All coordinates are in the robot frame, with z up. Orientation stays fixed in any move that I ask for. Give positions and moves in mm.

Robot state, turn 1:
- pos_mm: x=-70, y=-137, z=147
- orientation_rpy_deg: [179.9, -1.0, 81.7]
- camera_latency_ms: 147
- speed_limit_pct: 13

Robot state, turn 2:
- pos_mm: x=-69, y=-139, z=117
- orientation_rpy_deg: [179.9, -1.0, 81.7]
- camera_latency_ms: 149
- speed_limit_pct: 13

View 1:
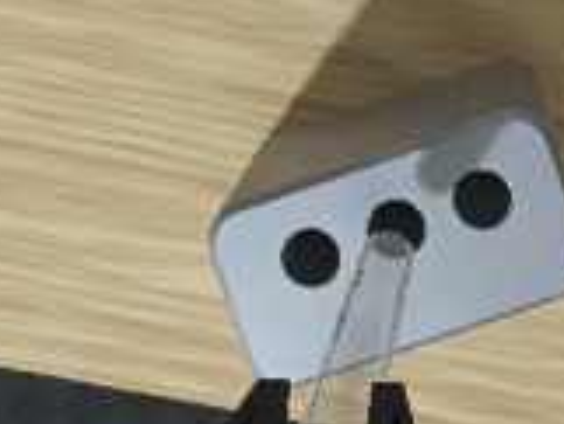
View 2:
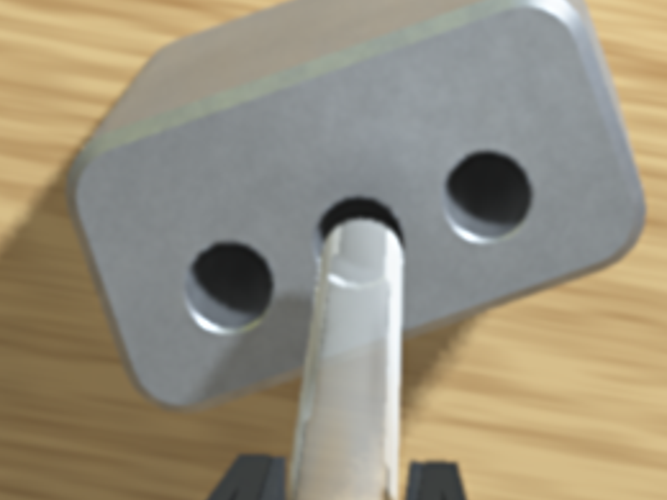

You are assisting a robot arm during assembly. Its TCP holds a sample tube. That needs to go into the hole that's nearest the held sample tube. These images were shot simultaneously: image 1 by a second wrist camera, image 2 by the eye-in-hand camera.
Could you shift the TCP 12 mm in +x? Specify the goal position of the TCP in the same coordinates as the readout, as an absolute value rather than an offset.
x=-57, y=-139, z=117

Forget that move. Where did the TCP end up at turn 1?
x=-70, y=-137, z=147
